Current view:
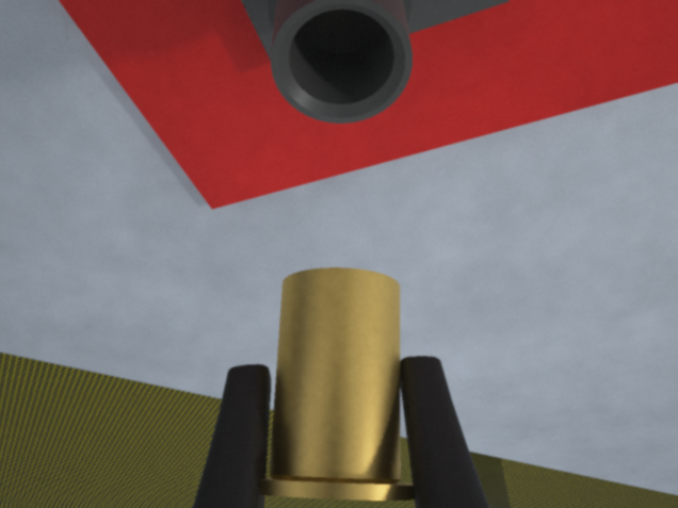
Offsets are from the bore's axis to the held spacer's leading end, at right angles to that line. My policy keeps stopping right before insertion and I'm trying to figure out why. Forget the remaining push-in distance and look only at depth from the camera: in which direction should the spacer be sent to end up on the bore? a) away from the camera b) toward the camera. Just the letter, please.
b

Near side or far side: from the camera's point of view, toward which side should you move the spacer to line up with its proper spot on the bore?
Near side

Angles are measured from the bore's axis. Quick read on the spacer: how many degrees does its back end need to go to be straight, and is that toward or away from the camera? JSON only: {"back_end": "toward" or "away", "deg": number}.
{"back_end": "toward", "deg": 20}

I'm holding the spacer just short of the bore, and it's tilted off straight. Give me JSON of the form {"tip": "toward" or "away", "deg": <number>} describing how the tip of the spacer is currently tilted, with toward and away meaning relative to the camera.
{"tip": "toward", "deg": 20}

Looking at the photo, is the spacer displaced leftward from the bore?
Yes

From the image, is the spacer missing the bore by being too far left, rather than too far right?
Yes

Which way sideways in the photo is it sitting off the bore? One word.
left

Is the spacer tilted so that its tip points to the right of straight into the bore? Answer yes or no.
yes

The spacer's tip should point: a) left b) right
a
